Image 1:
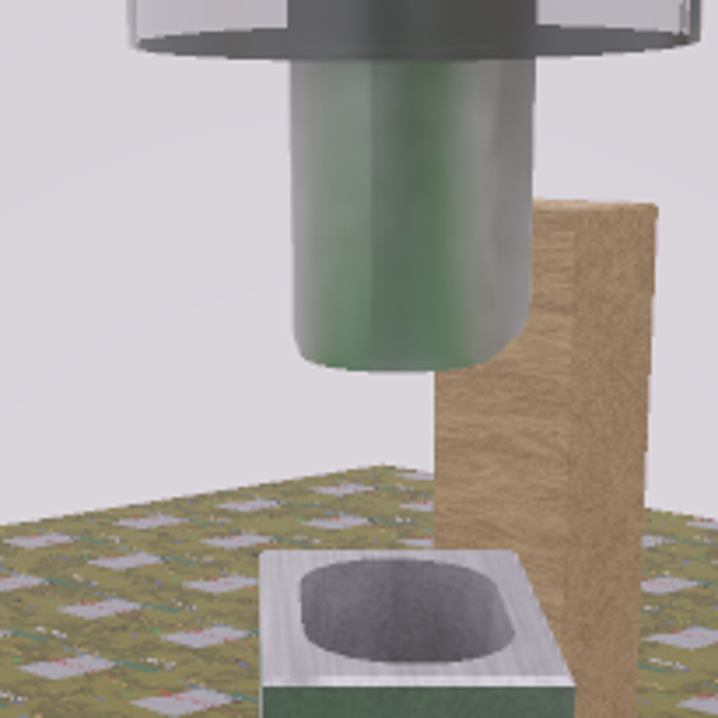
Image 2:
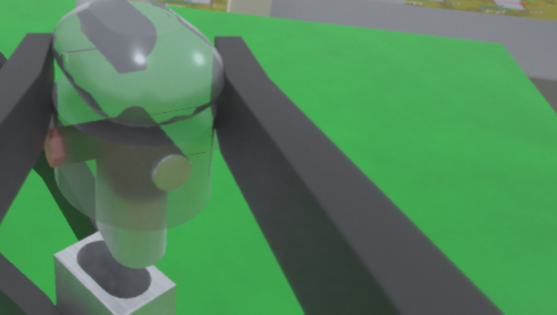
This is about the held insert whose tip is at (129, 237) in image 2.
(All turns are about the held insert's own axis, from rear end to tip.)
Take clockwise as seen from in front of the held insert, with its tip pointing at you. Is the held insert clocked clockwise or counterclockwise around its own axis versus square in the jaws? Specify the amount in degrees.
clockwise, 23°
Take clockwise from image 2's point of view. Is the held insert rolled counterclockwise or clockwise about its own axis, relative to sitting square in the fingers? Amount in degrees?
counterclockwise, 23°
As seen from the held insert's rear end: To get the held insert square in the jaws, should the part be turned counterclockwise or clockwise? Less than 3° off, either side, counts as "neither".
clockwise
